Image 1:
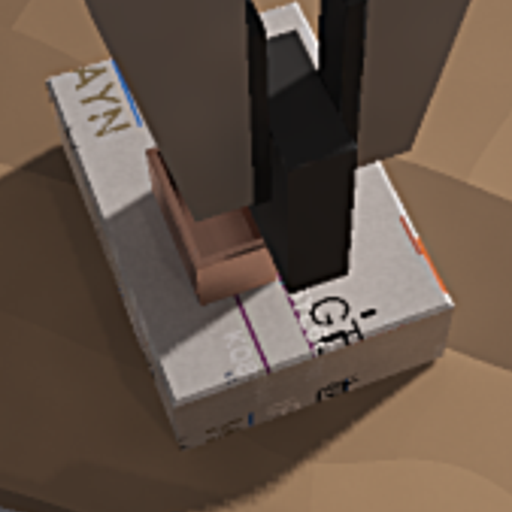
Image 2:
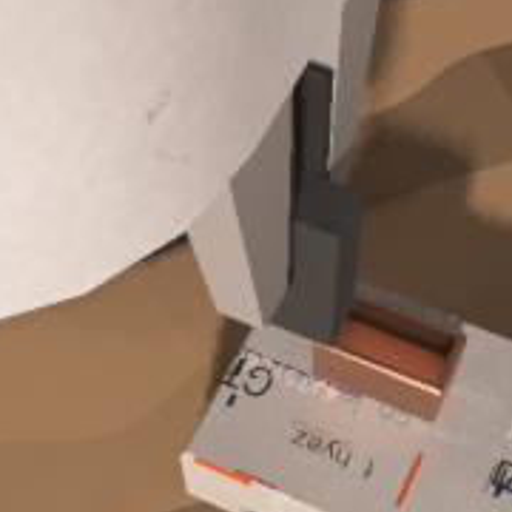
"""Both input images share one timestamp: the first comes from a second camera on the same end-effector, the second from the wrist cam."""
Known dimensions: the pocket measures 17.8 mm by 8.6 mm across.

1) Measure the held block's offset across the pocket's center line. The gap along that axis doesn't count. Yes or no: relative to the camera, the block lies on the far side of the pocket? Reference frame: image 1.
No
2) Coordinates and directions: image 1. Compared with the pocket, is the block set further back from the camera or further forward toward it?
Further forward
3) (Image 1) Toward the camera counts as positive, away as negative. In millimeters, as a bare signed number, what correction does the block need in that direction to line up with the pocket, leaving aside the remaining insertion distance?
-12
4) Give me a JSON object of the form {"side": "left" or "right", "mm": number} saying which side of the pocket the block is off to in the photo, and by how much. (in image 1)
{"side": "right", "mm": 10}
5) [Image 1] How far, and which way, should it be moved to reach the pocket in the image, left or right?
10 mm left
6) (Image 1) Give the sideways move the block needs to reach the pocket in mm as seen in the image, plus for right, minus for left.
-10 mm
